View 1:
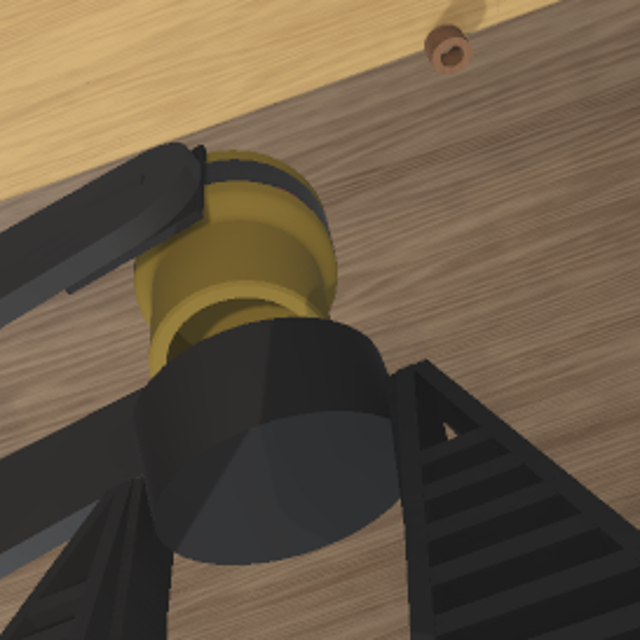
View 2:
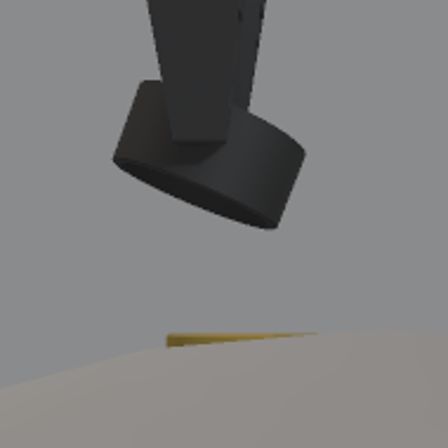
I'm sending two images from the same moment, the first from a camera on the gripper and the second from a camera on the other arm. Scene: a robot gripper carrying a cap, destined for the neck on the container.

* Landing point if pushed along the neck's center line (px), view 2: [195, 333]
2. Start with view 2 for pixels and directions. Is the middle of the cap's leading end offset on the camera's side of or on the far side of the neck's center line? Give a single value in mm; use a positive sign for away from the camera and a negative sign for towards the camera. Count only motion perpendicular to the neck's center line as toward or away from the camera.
+6.7
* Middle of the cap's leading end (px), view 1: [259, 400]
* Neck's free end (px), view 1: [243, 363]
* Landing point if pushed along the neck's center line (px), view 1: [249, 298]
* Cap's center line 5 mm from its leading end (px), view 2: [205, 169]
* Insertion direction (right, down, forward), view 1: [-0.07, -0.51, 0.86]
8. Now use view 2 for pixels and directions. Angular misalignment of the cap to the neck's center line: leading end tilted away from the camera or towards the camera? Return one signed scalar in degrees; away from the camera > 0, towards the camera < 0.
+1
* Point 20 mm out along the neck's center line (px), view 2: [245, 216]
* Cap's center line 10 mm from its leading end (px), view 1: [280, 467]
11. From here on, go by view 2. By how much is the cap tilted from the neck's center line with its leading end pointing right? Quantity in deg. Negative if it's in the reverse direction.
-21
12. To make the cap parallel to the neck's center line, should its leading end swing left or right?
Right
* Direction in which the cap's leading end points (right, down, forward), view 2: [-0.37, 0.92, 0.14]
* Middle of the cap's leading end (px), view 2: [194, 196]
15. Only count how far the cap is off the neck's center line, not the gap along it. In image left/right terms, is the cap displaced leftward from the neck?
Yes
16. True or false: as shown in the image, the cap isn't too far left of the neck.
False
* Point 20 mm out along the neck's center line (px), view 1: [251, 449]
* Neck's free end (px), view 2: [244, 333]
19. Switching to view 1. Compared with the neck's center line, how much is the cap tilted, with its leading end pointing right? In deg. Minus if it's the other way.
-10
